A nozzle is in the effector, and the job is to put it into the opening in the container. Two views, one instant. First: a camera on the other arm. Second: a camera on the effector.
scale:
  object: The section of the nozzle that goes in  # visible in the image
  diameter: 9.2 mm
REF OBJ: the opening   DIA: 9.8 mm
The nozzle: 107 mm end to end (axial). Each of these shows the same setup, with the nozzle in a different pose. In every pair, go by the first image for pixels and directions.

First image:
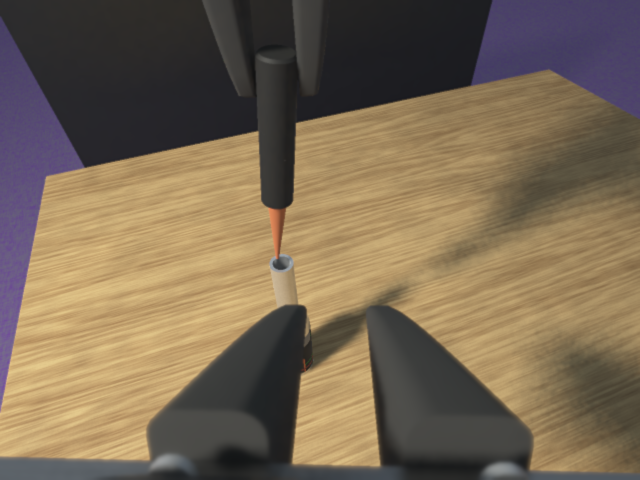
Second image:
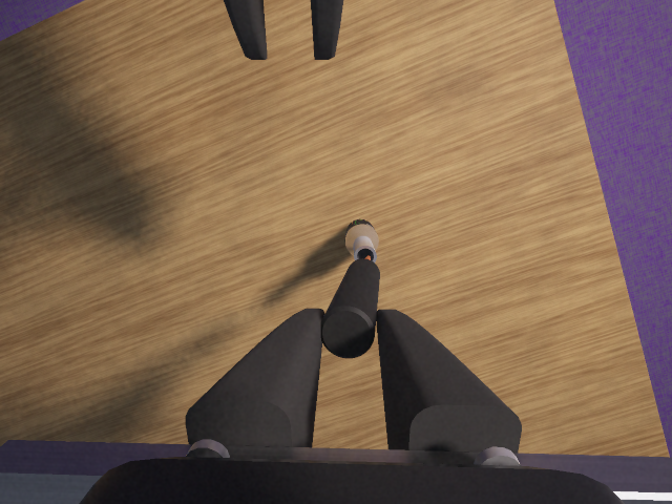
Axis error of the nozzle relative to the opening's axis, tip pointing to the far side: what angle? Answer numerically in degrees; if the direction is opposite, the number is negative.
+1

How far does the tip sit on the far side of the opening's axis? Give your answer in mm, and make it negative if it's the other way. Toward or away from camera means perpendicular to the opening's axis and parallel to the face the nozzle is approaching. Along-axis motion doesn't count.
0

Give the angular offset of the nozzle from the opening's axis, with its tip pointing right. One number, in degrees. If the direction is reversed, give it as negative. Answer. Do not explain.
-6

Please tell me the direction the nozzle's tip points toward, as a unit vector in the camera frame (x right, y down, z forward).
[-0.08, 0.69, 0.72]

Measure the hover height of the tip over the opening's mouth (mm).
5 mm

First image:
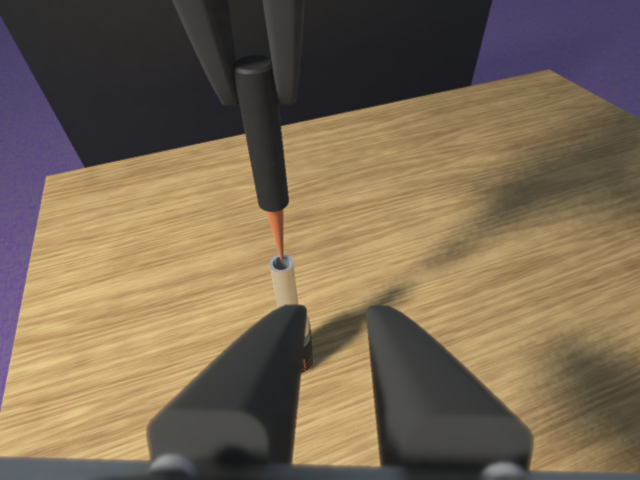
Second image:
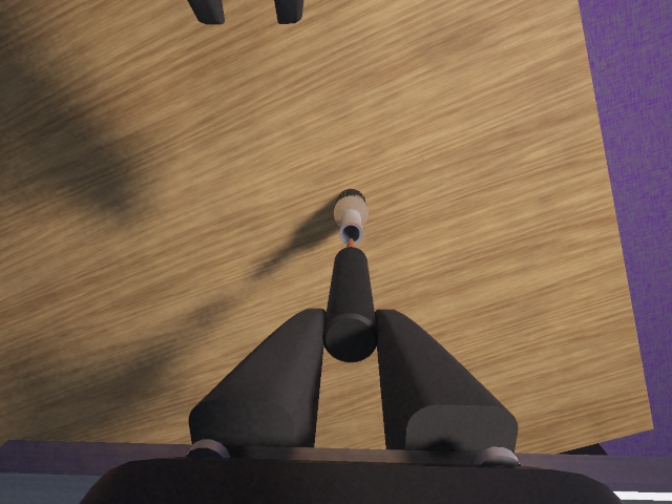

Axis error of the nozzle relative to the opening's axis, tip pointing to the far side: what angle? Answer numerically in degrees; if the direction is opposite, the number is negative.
0

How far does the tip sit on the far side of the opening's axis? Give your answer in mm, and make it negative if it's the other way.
+3

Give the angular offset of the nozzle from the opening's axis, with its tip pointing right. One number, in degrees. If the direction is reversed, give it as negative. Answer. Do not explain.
0

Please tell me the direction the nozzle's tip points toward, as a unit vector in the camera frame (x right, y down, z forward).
[0.03, 0.69, 0.73]

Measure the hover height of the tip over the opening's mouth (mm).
0 mm

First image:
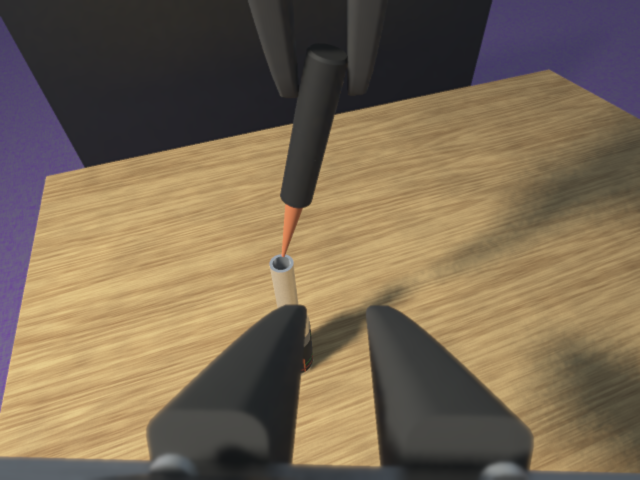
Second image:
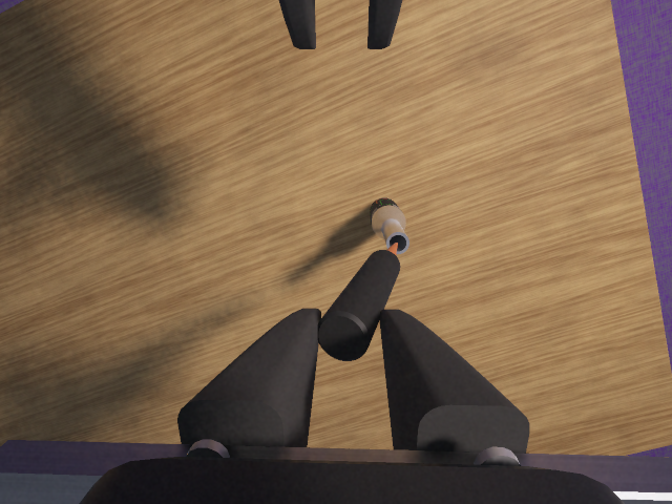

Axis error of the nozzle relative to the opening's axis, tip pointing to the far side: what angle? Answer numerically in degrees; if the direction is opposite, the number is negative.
+3

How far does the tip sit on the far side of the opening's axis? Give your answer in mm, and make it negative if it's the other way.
-2

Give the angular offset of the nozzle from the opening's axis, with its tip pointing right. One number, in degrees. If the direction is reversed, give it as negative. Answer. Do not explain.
-13

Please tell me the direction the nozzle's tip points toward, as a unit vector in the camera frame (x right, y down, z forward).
[-0.21, 0.67, 0.71]

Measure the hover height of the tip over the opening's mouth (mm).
8 mm

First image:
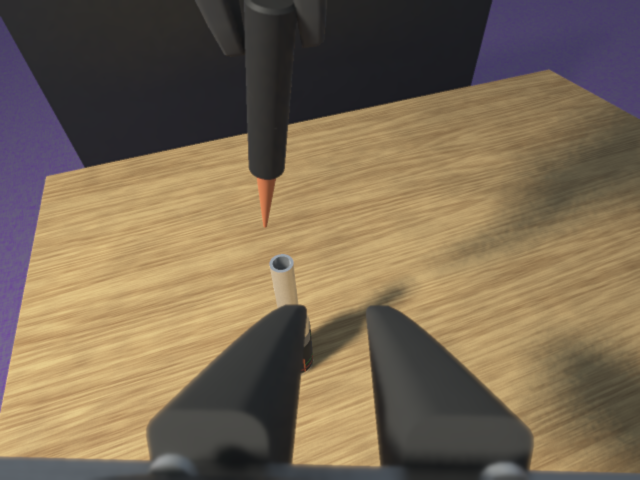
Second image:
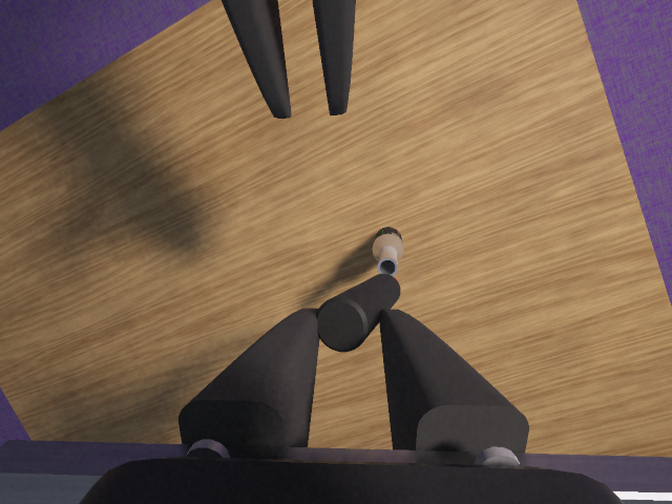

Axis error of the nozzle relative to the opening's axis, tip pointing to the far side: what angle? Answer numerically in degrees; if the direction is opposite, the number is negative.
+11

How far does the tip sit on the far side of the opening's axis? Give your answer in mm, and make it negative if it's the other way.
+1

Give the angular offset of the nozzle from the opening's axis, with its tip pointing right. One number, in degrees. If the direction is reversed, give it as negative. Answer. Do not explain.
-7

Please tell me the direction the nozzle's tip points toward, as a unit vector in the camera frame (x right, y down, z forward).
[-0.13, 0.56, 0.82]

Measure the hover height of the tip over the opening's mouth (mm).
28 mm

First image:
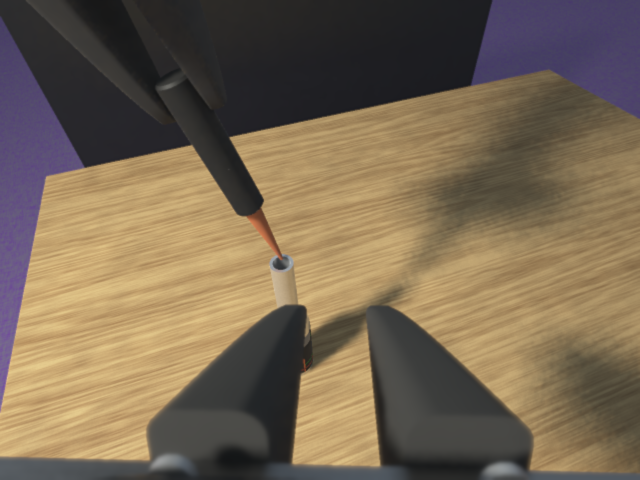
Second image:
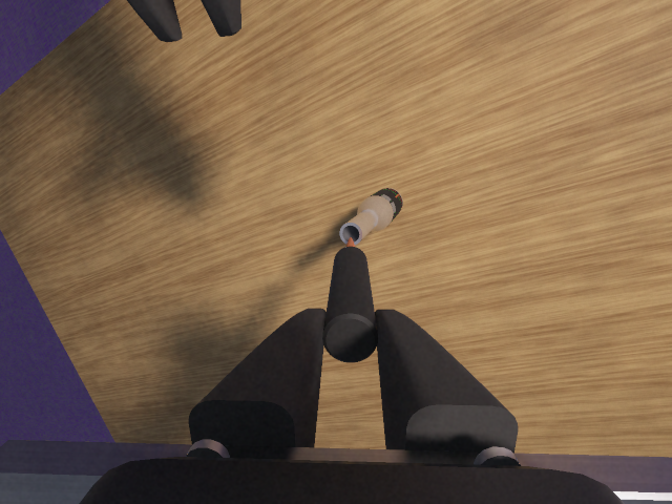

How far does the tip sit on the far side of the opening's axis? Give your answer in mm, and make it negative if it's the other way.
+3

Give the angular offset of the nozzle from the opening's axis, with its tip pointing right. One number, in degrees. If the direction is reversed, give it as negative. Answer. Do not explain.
+16

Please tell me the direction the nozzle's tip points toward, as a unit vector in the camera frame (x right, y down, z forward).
[0.31, 0.65, 0.69]

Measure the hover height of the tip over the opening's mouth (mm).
0 mm

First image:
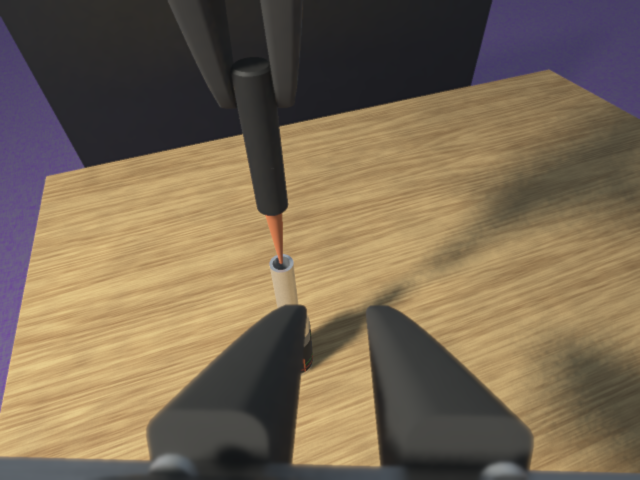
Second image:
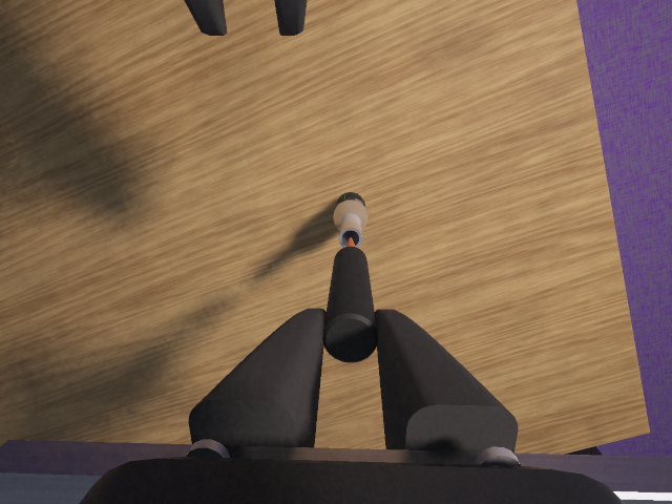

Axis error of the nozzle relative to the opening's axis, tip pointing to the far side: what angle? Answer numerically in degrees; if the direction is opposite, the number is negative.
0

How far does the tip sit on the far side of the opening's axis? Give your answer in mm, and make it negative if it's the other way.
0

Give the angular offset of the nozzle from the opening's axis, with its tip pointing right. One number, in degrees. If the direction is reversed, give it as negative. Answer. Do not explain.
0

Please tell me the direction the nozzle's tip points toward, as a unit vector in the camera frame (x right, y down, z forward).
[0.03, 0.69, 0.72]

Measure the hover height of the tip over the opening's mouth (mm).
1 mm
